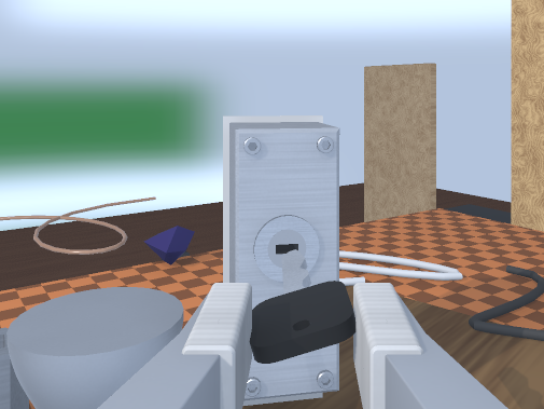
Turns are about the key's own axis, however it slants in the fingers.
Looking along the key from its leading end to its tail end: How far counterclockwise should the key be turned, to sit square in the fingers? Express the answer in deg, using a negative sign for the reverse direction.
16
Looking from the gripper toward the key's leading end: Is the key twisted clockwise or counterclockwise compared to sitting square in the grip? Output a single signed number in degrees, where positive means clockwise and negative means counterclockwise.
-16
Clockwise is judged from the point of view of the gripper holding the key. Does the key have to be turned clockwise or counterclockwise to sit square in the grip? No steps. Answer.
clockwise
